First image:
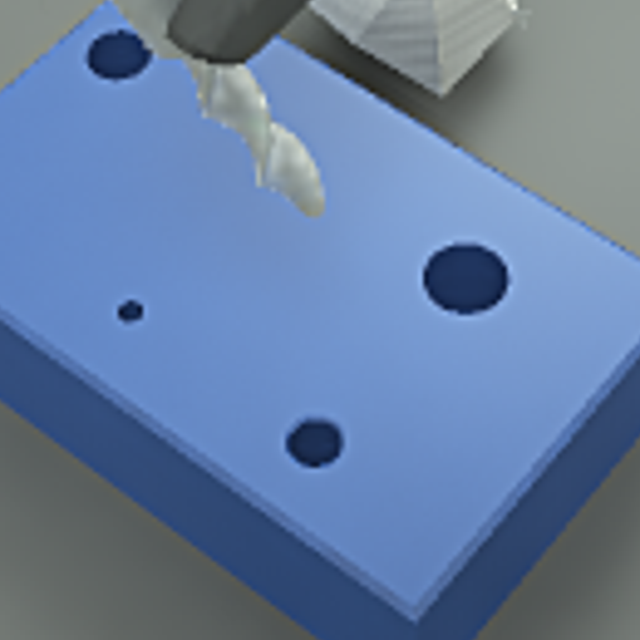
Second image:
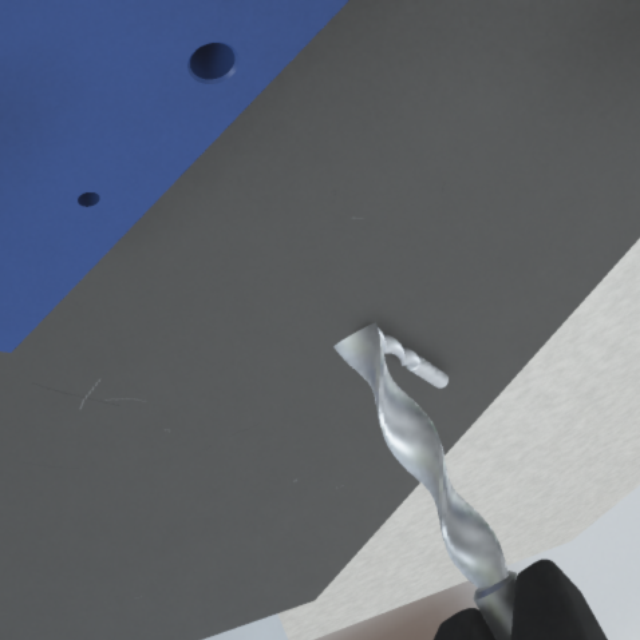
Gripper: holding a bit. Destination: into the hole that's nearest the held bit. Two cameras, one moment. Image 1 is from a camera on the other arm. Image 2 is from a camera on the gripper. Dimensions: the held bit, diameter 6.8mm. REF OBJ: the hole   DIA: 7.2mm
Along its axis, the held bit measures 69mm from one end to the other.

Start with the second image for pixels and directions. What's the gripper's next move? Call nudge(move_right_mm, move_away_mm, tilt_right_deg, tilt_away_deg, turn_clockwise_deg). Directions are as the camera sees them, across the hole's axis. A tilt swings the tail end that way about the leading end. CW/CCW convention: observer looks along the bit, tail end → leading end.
nudge(-0.1, 0.7, -2, -19, 0)
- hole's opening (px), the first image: (315, 441)
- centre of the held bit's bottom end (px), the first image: (304, 197)
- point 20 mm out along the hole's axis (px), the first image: (309, 362)
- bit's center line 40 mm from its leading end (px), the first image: (172, 24)
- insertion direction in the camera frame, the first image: [0.00, 0.63, 0.78]
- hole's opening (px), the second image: (213, 63)
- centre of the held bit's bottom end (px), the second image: (354, 334)
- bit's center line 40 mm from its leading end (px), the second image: (499, 594)
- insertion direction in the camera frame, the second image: [-0.47, -0.80, 0.36]
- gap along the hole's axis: 0.0552 m
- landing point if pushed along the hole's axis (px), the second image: (213, 60)
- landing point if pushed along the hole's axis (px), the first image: (320, 440)
